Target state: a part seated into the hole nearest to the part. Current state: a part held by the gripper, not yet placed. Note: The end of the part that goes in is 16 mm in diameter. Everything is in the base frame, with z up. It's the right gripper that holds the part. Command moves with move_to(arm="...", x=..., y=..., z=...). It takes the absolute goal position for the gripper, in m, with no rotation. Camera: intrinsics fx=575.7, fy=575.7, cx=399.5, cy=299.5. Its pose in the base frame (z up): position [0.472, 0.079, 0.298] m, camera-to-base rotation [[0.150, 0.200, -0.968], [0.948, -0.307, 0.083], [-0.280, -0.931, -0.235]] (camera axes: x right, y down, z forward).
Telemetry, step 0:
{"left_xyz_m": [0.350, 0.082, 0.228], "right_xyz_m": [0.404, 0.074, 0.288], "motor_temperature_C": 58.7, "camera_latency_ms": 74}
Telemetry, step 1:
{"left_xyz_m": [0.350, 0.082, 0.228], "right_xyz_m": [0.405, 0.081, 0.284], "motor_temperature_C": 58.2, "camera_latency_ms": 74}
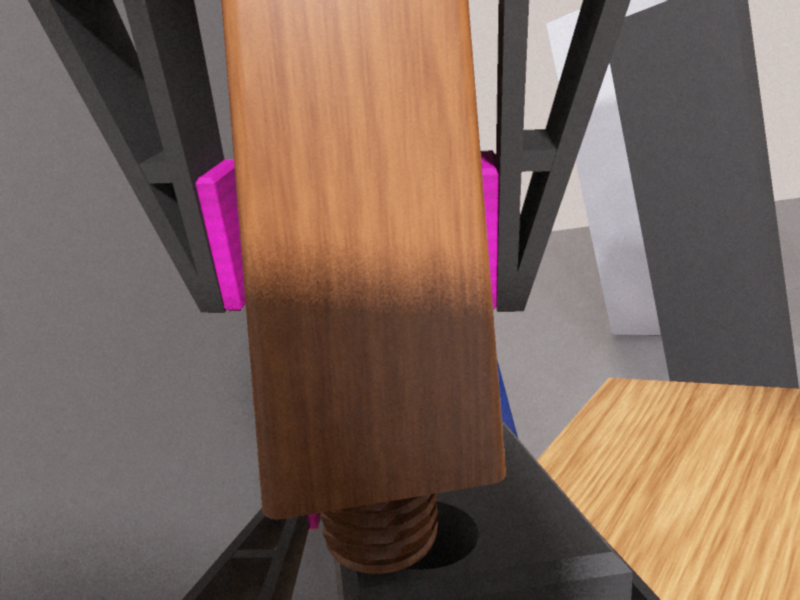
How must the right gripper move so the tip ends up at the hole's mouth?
move_to(arm="right", x=0.402, y=0.086, z=0.280)
